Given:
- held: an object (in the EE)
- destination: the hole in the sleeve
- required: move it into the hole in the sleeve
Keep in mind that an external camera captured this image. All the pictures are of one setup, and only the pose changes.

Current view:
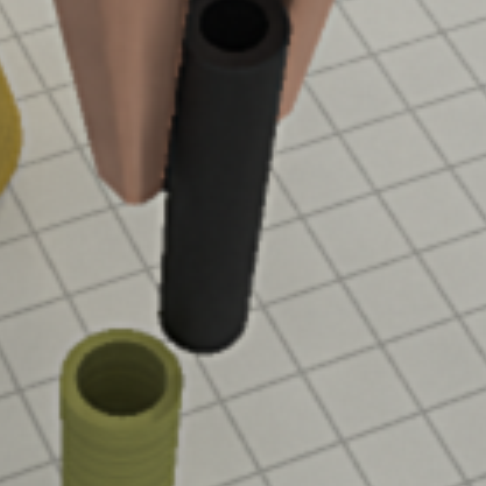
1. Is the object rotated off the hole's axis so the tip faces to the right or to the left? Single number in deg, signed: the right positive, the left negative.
0
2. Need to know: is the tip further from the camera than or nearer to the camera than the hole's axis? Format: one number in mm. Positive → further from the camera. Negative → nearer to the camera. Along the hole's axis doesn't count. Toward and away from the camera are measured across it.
7.2
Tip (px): (202, 314)
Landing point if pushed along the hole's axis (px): (200, 338)
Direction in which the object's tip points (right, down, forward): [-0.01, 0.39, 0.92]
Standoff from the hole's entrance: 5.0 mm

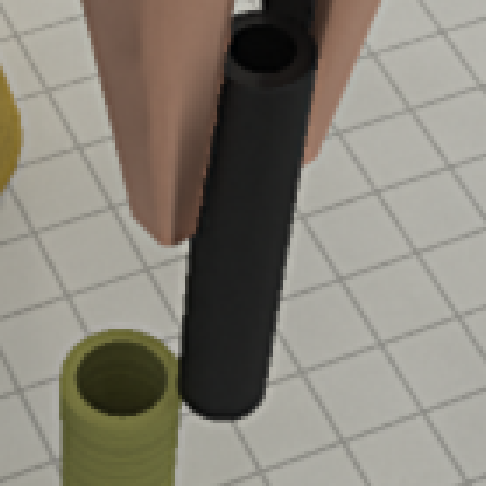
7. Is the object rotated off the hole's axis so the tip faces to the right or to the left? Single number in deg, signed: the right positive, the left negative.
0
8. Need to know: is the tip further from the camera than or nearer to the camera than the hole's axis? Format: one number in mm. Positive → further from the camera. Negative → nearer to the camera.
-0.3
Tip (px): (221, 384)
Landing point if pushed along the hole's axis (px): (221, 388)
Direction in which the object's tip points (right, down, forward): [-0.02, 0.51, 0.86]
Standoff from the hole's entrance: 0.9 mm

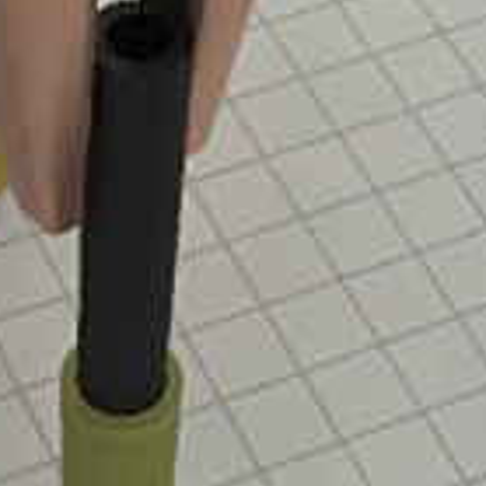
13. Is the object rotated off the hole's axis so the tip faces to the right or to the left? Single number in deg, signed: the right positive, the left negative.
0
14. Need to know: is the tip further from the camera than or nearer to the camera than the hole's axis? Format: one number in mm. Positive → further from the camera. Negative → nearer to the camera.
-0.1
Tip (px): (121, 373)
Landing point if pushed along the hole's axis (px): (121, 378)
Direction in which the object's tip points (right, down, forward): [-0.03, 0.51, 0.86]
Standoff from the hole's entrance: 1.2 mm
